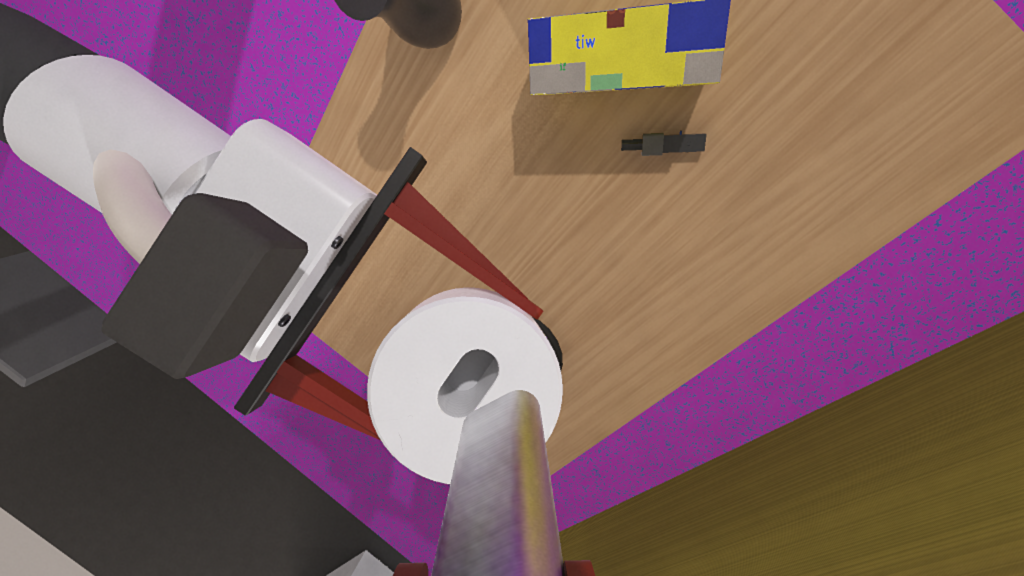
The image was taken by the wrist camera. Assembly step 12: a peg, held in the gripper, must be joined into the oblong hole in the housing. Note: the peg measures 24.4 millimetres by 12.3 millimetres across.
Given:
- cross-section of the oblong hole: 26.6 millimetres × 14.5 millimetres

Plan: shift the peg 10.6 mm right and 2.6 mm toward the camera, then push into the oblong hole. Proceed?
No. That move goes the wrong way. Swing the peg's back end 3 degrees right and 6 degrees toward the camera, pivoting on its tip. Turn it 25 degrees counterclockwise, as seen from its back end. Shift the peg 10.6 mm left and 2.6 mm toward the camera. Then guide it straight in.
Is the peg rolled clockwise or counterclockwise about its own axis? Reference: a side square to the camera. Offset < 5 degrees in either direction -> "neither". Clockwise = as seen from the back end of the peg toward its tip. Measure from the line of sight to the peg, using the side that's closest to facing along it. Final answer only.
Counterclockwise
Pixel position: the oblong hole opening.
(468, 384)
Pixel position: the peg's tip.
(501, 418)
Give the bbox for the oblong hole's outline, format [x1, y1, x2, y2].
[437, 349, 499, 418]
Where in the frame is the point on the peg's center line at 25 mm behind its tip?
(499, 473)
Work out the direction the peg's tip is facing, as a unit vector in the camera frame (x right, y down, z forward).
[-0.01, -0.21, 0.98]
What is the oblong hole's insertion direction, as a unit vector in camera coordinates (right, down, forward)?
[-0.07, -0.10, 0.99]
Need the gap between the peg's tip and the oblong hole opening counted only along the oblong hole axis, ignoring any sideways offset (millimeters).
23.8 mm
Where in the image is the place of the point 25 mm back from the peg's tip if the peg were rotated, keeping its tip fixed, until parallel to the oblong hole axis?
(505, 462)
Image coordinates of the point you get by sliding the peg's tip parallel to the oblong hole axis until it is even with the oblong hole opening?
(498, 390)
